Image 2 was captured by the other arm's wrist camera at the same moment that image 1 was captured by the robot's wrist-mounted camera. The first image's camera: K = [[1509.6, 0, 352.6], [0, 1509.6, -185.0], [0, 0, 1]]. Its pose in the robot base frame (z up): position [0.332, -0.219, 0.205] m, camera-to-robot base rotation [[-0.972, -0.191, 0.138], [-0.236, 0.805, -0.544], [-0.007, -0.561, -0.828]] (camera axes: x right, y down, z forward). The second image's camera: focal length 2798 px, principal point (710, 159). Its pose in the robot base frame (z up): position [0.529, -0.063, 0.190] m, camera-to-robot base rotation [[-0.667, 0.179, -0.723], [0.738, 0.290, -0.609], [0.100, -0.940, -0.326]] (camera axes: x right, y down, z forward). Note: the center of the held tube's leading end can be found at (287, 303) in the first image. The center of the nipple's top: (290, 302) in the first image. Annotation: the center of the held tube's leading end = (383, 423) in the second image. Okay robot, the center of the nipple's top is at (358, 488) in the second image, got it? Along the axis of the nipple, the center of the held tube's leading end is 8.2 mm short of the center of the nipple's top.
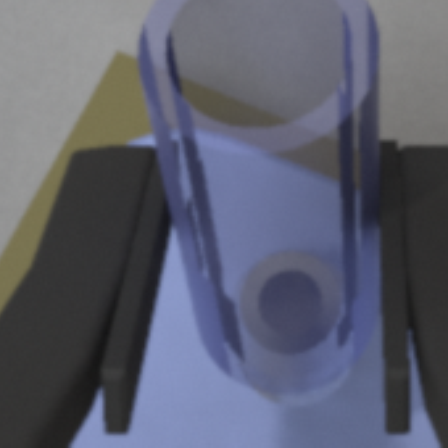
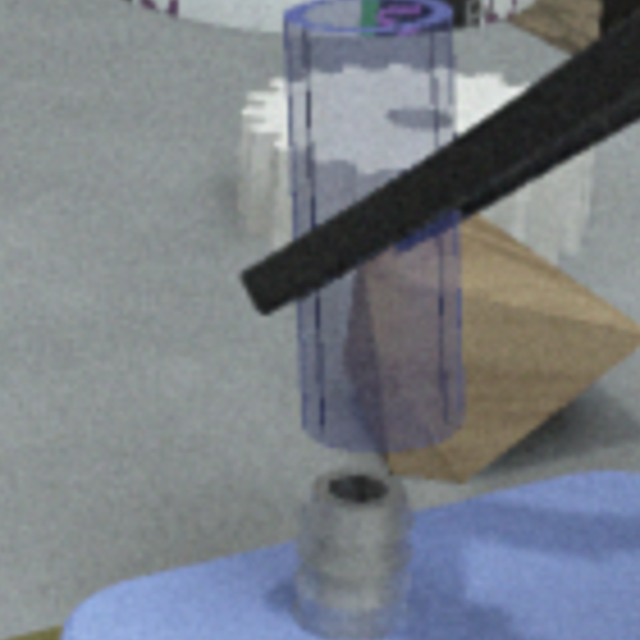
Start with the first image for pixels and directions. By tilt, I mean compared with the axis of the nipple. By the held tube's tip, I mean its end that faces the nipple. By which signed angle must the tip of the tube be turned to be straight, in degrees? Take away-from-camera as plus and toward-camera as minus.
+7°

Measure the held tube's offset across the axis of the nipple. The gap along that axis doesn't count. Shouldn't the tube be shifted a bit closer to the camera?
No

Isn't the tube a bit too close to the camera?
Yes

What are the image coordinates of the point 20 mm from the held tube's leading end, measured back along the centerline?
(275, 201)

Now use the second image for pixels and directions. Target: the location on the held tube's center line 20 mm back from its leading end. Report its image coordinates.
(376, 238)

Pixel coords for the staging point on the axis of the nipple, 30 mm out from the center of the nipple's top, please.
(376, 220)

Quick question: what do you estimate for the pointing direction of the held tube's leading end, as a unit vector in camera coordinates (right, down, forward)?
[0.00, 0.96, 0.28]

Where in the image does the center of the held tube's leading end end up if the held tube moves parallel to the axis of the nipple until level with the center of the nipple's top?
(378, 495)

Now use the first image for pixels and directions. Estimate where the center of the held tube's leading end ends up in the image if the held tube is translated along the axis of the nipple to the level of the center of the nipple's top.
(290, 328)
